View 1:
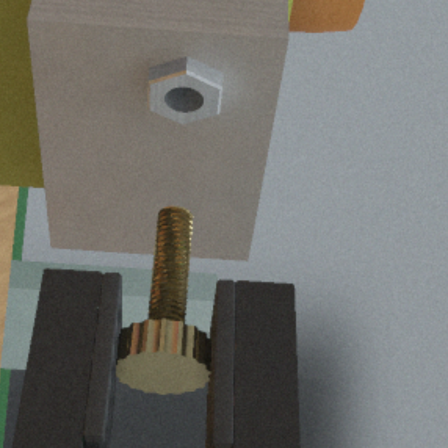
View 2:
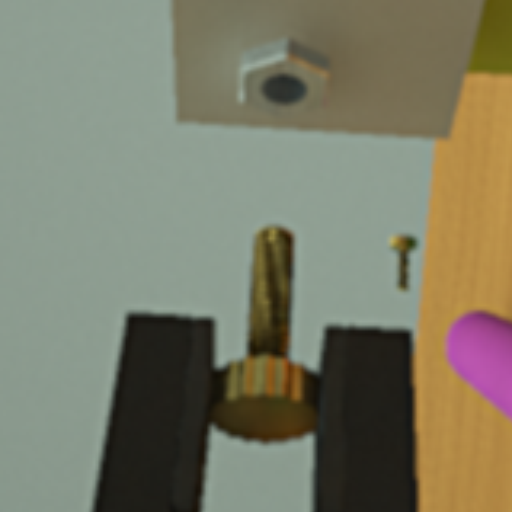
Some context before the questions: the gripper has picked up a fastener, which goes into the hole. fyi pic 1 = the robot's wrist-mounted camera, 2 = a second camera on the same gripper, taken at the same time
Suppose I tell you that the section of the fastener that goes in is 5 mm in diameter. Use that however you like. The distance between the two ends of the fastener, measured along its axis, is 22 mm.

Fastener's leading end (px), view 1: (175, 214)
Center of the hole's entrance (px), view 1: (184, 99)
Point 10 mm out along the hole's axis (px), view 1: (180, 152)
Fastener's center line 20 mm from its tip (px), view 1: (163, 354)
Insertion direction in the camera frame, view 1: [0.03, -0.70, 0.71]
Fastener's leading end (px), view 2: (274, 236)
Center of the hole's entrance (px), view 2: (284, 89)
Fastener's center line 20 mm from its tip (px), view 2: (265, 397)
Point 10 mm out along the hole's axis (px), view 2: (280, 149)
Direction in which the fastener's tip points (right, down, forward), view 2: [0.02, -0.70, 0.71]
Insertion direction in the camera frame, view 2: [0.03, -0.70, 0.71]
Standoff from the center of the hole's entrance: 21.8 mm
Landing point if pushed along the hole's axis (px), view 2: (283, 97)
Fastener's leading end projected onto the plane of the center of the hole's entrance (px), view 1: (184, 93)

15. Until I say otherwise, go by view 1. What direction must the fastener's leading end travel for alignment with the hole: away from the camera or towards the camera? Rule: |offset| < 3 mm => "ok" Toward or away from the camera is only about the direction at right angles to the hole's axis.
ok

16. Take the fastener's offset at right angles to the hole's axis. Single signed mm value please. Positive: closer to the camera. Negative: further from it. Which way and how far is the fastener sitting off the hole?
1.5

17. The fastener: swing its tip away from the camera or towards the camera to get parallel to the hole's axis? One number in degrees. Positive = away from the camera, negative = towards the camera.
0

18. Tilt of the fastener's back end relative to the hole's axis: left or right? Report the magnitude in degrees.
Left, 1°
